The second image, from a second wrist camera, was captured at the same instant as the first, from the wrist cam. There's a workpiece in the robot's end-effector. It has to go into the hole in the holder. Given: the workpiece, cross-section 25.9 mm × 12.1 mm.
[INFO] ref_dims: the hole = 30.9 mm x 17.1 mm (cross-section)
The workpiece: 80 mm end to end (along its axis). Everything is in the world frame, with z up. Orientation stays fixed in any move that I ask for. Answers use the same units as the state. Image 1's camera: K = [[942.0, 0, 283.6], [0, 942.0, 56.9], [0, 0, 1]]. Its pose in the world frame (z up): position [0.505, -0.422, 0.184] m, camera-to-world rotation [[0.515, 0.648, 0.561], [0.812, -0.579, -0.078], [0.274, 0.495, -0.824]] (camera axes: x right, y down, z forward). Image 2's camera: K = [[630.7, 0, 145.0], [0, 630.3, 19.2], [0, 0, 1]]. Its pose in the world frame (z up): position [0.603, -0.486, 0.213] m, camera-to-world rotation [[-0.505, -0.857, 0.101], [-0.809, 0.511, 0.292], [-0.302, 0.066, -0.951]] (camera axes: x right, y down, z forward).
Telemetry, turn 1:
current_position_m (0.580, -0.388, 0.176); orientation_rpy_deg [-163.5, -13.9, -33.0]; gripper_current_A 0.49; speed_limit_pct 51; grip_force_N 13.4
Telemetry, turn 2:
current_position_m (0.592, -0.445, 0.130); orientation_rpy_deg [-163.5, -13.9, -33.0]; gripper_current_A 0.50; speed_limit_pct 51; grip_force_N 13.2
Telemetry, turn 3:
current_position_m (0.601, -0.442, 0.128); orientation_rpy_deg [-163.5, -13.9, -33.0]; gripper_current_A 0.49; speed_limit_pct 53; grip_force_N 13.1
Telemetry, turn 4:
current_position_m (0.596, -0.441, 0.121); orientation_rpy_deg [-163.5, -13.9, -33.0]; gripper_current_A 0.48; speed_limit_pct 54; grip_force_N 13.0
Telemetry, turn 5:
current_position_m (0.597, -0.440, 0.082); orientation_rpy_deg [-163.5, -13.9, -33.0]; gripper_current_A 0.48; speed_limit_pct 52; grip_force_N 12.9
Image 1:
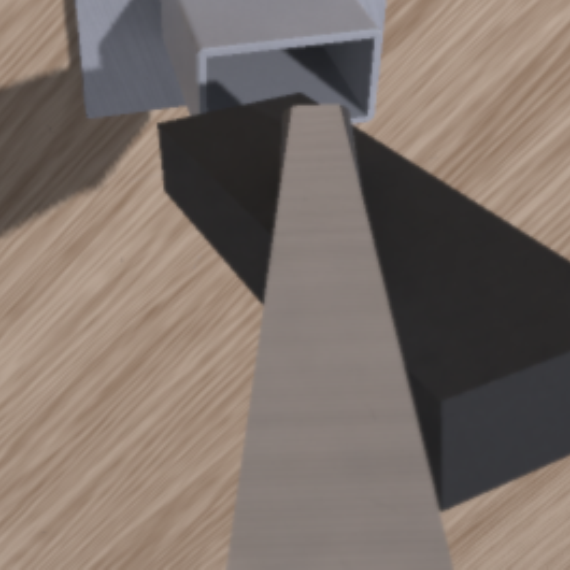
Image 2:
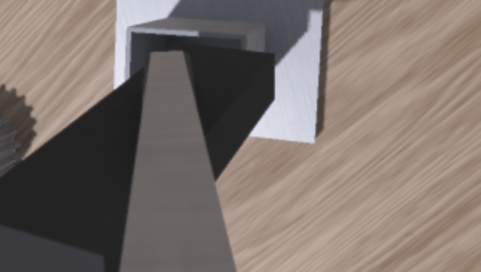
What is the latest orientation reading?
[-163.5, -13.9, -33.0]
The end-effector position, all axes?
(0.597, -0.440, 0.082)
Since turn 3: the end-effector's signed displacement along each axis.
(-0.004, 0.002, -0.046)
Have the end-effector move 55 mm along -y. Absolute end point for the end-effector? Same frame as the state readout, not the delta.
(0.597, -0.495, 0.082)
